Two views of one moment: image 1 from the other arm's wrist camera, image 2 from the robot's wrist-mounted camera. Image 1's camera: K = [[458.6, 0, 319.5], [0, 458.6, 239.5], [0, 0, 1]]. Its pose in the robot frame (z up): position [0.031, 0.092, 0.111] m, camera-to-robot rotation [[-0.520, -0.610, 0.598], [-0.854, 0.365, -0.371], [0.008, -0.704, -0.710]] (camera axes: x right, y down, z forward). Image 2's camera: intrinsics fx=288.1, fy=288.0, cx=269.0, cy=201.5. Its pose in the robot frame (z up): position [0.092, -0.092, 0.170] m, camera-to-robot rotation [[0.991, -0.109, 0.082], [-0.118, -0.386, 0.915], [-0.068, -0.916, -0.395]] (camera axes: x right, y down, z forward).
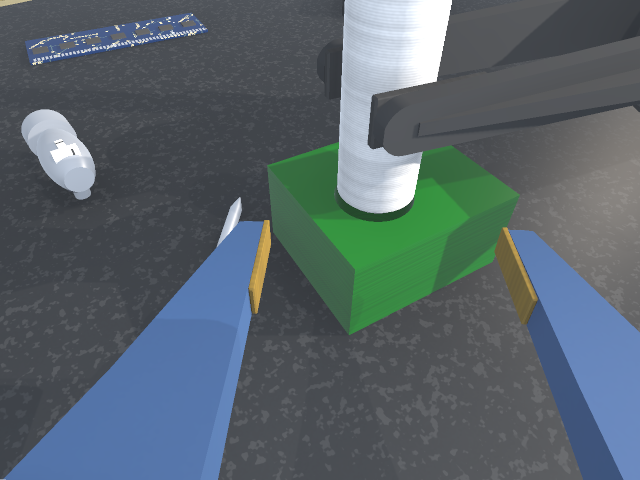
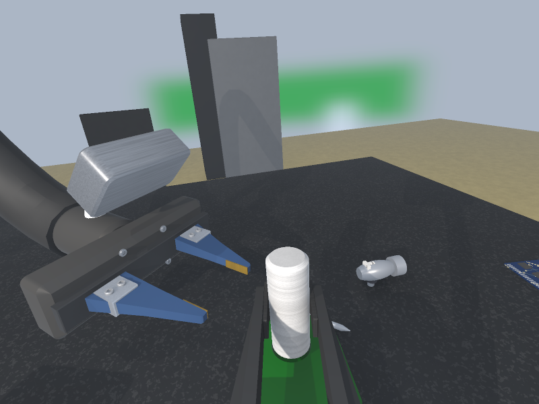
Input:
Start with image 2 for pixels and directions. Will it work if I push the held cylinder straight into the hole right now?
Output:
Yes. It's lined up and straight, so guide it straight in.
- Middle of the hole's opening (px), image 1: [374, 194]
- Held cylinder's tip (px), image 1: [375, 192]
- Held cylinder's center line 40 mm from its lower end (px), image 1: [391, 50]
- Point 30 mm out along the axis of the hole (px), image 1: [385, 95]
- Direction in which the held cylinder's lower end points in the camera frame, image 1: [-0.01, 0.71, 0.71]
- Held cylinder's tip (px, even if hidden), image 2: [291, 344]
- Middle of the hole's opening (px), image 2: [291, 344]
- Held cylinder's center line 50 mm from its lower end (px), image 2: [287, 272]
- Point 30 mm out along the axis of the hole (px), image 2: [289, 304]
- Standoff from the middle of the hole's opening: 0.0006 m
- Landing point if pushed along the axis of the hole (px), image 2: [291, 345]
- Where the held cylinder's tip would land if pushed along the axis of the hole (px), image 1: [374, 194]
